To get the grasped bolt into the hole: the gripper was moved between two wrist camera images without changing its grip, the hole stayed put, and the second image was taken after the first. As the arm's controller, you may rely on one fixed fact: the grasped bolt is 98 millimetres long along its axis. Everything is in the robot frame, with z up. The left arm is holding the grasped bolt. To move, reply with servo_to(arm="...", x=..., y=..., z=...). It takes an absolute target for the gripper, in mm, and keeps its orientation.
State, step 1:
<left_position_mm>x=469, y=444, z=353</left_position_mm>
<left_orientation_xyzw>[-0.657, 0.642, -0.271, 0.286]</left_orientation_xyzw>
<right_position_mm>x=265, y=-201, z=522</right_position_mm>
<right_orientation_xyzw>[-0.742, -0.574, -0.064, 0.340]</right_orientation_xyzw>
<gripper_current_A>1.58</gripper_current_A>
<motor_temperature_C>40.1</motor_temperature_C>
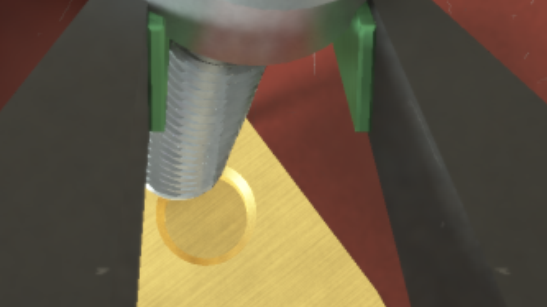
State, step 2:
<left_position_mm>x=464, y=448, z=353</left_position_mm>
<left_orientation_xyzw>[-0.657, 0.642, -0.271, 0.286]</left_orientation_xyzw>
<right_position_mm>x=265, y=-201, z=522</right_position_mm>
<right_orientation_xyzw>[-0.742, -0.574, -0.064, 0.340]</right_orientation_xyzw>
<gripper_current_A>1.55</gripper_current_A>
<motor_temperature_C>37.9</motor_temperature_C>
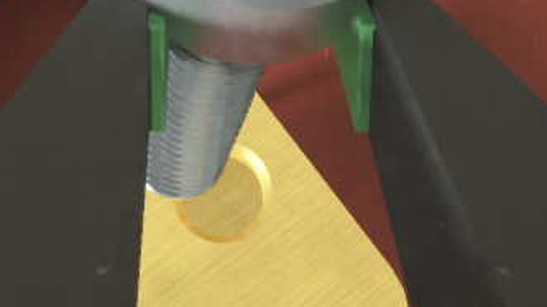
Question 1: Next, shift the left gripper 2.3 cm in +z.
servo_to(arm="left", x=464, y=448, z=376)

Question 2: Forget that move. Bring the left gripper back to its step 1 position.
servo_to(arm="left", x=469, y=444, z=353)
